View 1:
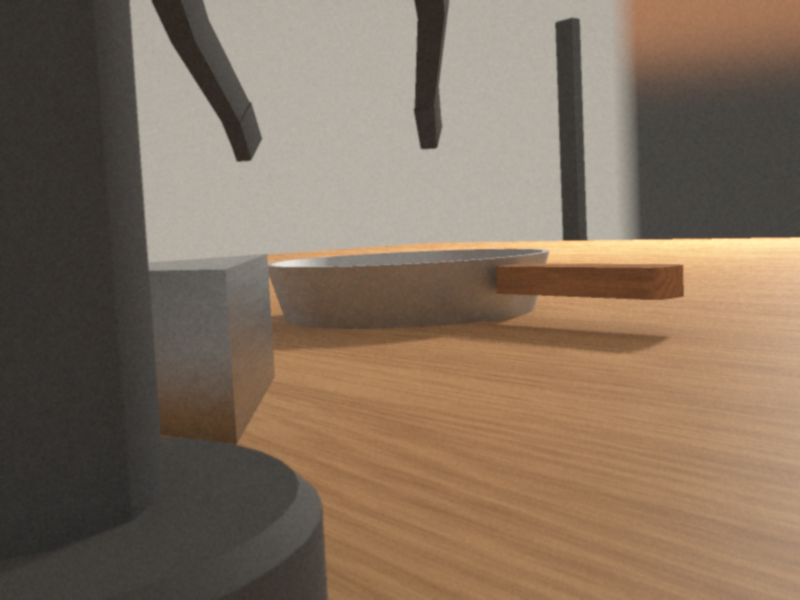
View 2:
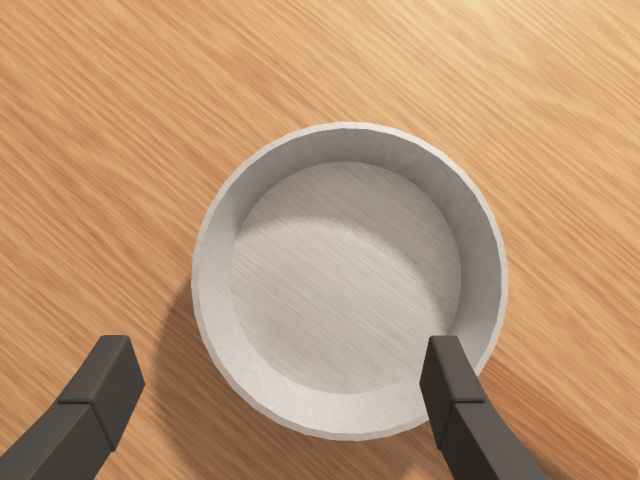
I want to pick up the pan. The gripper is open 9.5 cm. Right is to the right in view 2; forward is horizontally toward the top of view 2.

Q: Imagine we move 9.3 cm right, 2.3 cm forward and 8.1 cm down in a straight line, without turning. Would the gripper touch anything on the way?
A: No
